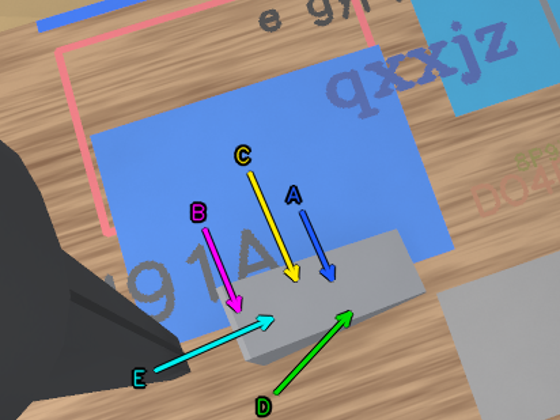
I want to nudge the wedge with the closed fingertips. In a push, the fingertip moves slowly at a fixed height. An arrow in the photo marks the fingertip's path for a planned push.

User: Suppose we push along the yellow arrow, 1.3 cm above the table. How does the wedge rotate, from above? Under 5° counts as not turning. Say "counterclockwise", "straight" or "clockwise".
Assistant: straight
